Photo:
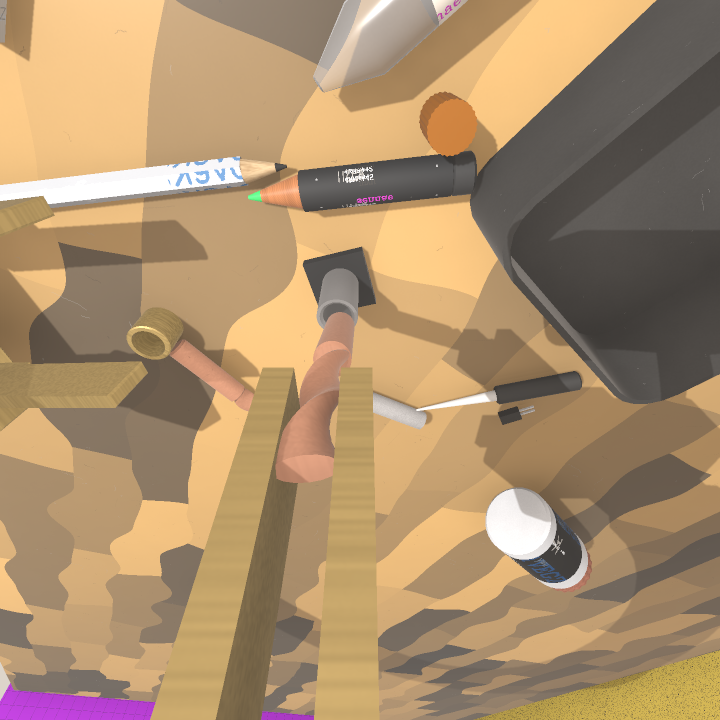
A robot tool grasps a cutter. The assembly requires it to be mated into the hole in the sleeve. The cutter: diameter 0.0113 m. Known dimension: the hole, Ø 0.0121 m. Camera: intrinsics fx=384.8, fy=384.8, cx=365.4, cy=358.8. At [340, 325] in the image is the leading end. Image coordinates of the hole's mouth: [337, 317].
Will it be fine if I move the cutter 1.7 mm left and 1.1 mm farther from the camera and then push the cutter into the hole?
Not yet. Tilt the cutter's tail end 2° right and 21° farther from the camera, pivoting on its leading end. Then make that move, and push it straight in.
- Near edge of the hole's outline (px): [338, 305]
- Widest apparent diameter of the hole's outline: 29 px
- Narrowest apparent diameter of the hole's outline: 24 px
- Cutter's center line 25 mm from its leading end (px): [336, 342]
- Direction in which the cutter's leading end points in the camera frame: [-0.01, -0.32, 0.95]
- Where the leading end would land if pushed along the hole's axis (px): [341, 315]
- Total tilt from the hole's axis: 21°
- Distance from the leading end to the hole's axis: 2.0 mm
